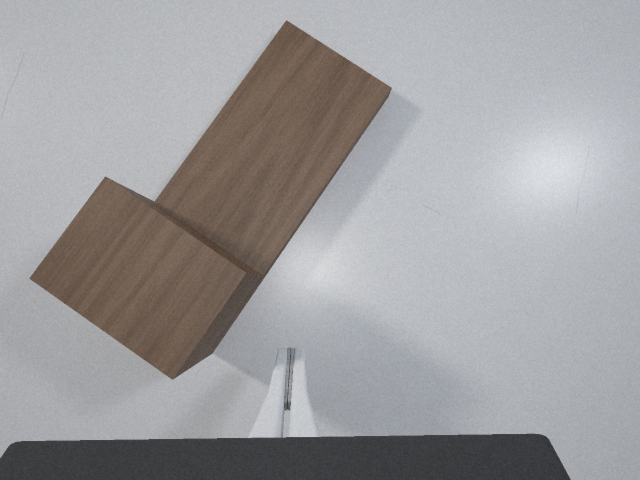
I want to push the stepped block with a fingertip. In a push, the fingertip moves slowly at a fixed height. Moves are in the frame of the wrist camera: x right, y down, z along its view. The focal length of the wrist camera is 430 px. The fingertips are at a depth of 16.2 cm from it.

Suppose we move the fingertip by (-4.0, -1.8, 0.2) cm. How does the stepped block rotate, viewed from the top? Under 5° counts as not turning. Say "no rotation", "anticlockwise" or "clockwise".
clockwise
